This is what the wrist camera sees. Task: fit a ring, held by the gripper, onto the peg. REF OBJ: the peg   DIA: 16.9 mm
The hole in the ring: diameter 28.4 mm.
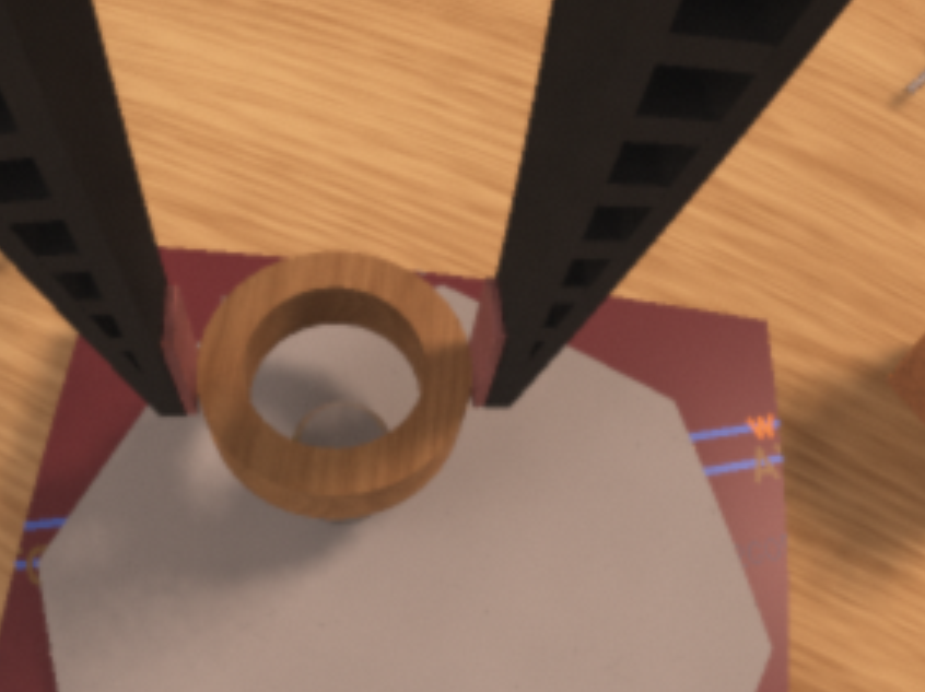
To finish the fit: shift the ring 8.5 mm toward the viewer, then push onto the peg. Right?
Yes. It's already straight, so go ahead.
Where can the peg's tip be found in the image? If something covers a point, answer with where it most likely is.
[342, 444]
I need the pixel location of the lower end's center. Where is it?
[334, 397]
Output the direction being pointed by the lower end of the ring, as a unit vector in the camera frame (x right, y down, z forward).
[0.02, 0.41, 0.91]
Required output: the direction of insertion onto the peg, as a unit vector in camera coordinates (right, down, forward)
[0.03, 0.41, 0.91]
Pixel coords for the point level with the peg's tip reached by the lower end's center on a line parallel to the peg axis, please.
[334, 397]
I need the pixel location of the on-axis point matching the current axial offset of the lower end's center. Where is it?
[341, 443]
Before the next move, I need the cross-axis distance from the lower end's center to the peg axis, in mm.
8.5 mm
